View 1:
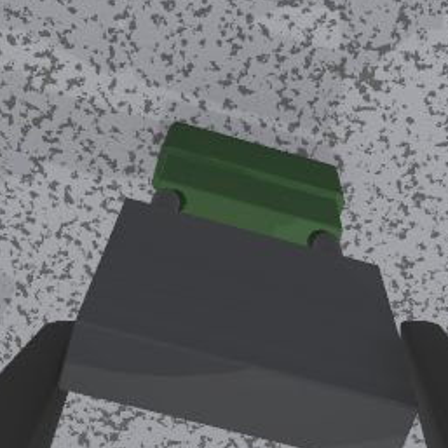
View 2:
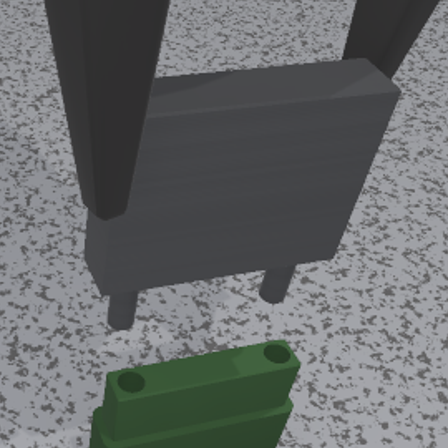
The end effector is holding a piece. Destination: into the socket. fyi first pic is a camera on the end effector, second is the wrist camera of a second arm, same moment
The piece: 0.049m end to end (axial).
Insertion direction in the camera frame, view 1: [0.00, -0.25, 0.97]
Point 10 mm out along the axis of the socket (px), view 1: (246, 244)
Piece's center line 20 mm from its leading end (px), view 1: (244, 277)
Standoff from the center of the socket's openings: 12 mm

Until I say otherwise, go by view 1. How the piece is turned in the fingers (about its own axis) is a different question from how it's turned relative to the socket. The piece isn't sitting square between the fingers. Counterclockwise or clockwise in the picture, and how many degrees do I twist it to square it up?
Counterclockwise, 17°

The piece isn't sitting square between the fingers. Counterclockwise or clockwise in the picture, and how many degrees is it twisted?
Clockwise, 17°
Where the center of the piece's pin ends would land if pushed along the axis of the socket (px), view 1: (248, 195)
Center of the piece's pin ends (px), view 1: (247, 221)

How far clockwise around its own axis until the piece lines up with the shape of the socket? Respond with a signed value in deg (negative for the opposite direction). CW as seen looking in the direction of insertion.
0
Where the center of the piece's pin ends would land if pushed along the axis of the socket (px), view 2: (188, 348)

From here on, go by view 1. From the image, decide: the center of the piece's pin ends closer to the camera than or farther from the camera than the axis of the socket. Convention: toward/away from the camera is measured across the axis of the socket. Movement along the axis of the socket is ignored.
Closer

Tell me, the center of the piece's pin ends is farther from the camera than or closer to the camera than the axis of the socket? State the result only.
Closer
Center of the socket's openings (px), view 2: (205, 367)
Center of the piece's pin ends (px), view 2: (197, 309)
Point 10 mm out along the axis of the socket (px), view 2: (214, 335)
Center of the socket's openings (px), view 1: (247, 221)

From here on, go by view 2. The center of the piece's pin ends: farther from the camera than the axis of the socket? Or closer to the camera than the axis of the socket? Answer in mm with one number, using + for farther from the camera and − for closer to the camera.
4

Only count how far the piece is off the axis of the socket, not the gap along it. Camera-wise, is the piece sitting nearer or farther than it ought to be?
farther
